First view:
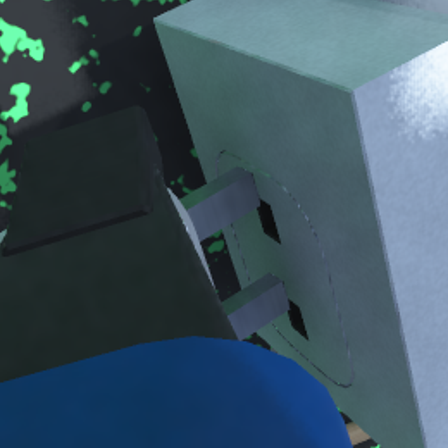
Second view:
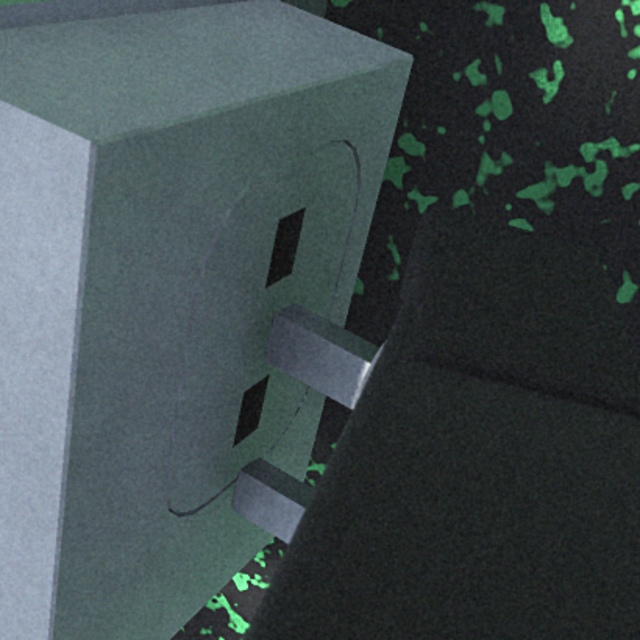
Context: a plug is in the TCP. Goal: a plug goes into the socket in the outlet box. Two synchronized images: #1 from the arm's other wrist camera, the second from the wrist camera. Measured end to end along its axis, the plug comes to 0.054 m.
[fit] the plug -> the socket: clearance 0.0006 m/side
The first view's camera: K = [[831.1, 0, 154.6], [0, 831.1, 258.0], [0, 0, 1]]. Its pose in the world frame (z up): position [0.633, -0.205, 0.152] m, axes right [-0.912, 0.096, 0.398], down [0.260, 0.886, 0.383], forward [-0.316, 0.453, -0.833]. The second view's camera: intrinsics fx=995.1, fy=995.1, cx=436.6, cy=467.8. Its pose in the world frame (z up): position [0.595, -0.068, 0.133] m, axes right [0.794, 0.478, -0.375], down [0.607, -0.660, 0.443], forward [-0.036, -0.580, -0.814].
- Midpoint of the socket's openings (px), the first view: (281, 270)
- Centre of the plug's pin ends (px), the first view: (267, 239)
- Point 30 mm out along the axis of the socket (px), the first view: (135, 352)
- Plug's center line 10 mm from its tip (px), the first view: (219, 268)
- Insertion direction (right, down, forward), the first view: [0.86, -0.46, 0.20]
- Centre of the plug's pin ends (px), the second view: (258, 409)
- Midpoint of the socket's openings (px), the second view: (267, 333)
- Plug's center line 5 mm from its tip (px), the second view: (292, 429)
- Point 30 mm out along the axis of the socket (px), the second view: (498, 444)
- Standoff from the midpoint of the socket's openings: 1.9 mm
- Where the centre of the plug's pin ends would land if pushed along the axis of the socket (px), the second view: (245, 402)
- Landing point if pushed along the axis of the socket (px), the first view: (276, 234)
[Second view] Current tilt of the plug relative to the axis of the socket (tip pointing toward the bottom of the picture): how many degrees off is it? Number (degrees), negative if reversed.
-3
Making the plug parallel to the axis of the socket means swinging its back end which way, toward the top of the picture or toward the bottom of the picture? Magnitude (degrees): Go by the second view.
Up, 3°
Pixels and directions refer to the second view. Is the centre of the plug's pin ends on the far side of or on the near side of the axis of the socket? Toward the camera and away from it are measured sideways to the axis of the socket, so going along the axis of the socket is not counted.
Far side
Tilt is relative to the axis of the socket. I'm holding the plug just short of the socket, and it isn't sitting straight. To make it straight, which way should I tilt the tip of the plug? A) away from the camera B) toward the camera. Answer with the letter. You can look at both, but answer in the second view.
B
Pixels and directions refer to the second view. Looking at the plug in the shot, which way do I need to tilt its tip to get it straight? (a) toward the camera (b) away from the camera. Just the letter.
a
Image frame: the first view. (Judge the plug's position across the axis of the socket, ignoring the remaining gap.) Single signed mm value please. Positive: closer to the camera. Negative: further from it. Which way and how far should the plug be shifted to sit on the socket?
-6.8
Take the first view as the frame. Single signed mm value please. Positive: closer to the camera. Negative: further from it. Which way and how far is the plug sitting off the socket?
6.8
